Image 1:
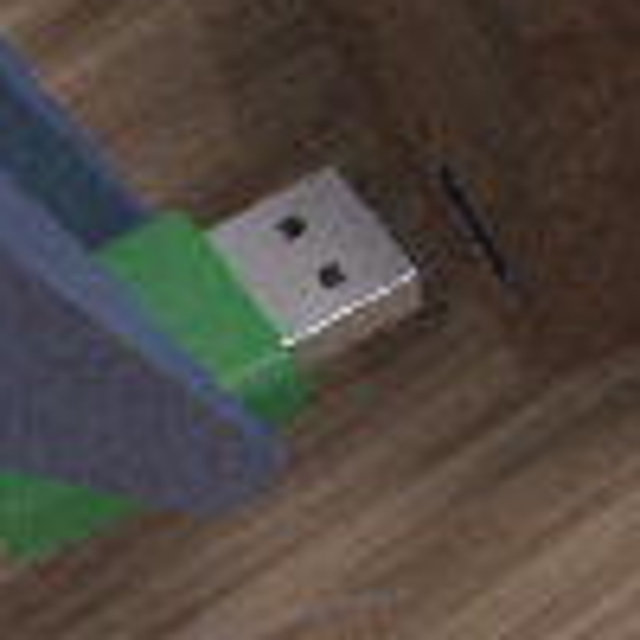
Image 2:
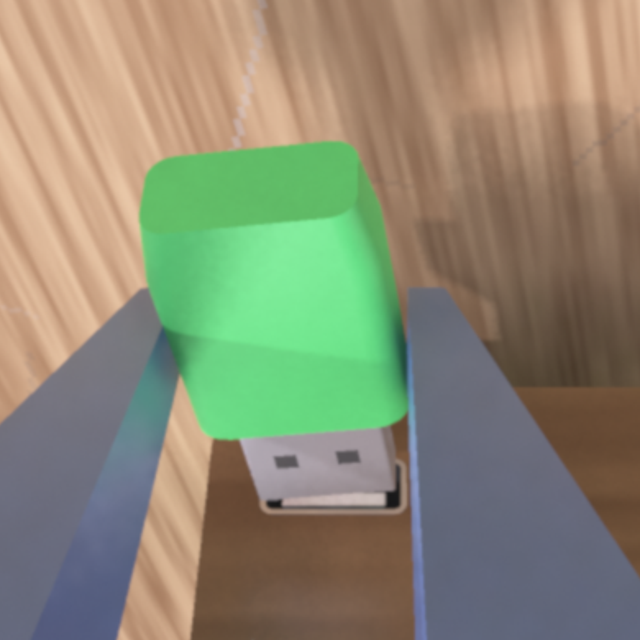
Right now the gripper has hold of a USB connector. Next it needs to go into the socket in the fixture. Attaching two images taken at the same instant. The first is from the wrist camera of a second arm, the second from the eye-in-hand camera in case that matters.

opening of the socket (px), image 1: [474, 224]
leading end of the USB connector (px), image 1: [378, 233]
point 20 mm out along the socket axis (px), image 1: [232, 327]
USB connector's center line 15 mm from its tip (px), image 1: [205, 328]
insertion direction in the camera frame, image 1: [0.89, -0.40, 0.23]
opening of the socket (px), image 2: [334, 486]
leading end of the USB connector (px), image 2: [328, 475]
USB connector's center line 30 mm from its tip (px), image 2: [265, 245]
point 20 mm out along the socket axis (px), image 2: [328, 345]
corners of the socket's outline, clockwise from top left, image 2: [268, 463], [401, 463], [401, 509], [265, 509]
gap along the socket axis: 8 mm
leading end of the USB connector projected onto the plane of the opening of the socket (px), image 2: [330, 525]
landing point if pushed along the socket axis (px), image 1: [472, 194]
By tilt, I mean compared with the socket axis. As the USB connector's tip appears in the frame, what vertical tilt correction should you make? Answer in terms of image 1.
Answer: Tip tilted down
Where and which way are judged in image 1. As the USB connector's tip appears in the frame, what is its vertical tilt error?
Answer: Tip tilted up
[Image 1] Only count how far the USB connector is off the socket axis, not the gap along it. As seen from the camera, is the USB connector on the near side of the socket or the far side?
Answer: near
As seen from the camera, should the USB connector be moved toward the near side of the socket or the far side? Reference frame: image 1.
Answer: far
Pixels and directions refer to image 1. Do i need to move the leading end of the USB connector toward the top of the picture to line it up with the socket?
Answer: no
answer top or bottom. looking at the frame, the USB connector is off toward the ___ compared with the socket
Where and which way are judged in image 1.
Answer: top
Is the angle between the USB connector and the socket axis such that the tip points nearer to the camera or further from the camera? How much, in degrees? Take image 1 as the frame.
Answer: further, 6°
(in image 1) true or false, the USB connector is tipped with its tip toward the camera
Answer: false
